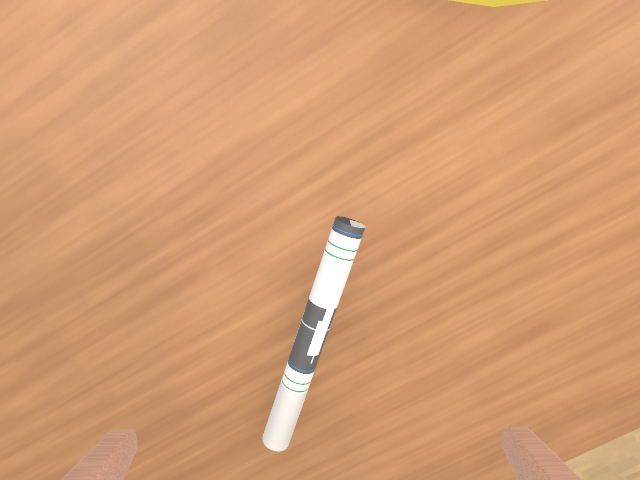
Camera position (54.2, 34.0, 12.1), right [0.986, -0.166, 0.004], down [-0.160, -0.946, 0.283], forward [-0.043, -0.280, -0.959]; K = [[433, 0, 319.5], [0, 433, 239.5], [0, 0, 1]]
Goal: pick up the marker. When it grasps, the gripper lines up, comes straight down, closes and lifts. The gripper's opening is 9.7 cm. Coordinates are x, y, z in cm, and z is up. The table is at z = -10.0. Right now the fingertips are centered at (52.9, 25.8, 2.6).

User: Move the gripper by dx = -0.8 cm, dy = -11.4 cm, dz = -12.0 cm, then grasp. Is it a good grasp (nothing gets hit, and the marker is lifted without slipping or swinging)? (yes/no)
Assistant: no
